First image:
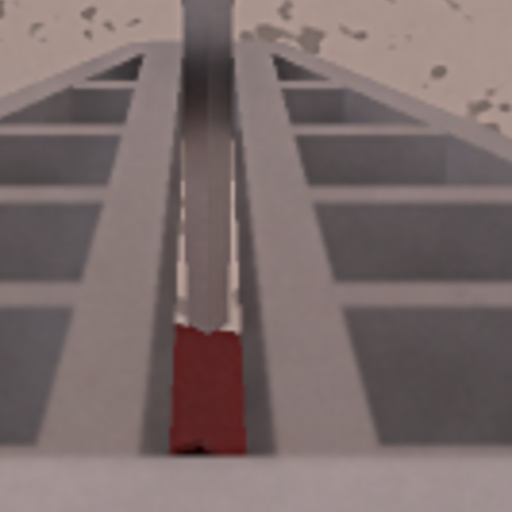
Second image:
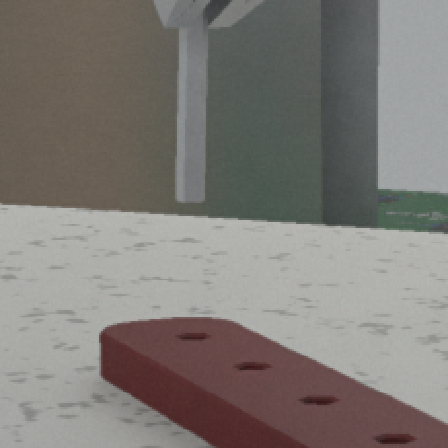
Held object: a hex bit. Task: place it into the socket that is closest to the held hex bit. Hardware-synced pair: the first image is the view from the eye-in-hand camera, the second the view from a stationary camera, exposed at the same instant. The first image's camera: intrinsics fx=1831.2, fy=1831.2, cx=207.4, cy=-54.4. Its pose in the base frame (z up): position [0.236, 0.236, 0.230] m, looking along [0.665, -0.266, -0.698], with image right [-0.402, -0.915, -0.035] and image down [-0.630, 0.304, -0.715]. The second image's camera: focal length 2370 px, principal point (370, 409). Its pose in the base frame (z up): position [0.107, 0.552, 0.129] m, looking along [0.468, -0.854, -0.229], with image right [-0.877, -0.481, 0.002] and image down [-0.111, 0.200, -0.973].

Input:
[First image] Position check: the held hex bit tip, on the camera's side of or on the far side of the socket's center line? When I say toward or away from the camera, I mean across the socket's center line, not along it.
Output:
far side
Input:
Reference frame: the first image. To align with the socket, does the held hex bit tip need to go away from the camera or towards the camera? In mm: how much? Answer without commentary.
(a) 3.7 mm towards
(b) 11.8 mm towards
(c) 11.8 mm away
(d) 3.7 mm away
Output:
a
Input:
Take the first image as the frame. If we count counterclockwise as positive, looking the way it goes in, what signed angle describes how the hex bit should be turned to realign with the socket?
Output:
-13°
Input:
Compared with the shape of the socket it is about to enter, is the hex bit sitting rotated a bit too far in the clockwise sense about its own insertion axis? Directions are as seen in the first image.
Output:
No
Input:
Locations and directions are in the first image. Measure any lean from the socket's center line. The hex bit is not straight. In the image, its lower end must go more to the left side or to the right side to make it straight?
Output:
right
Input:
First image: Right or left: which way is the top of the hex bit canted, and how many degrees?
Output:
Right, 2 degrees
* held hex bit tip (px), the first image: (207, 314)
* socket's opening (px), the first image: (196, 465)
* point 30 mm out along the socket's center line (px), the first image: (184, 312)
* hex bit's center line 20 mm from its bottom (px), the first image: (207, 200)
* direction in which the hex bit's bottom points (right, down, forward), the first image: [0.00, 0.70, 0.71]
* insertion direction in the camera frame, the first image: [0.03, 0.71, 0.70]
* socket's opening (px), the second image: (193, 336)
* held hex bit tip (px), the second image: (190, 201)
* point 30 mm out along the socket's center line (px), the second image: (191, 170)
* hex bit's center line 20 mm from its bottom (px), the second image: (192, 89)
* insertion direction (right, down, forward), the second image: [0.00, 0.97, 0.23]
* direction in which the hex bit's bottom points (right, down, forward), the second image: [-0.04, 0.97, 0.22]
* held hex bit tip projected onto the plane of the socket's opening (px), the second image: (192, 331)
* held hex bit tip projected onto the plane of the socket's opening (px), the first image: (215, 435)
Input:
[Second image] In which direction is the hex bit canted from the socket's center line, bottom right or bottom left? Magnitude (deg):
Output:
2 degrees left
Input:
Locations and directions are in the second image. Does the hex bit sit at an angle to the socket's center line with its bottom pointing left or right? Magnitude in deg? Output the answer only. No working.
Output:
2 degrees left
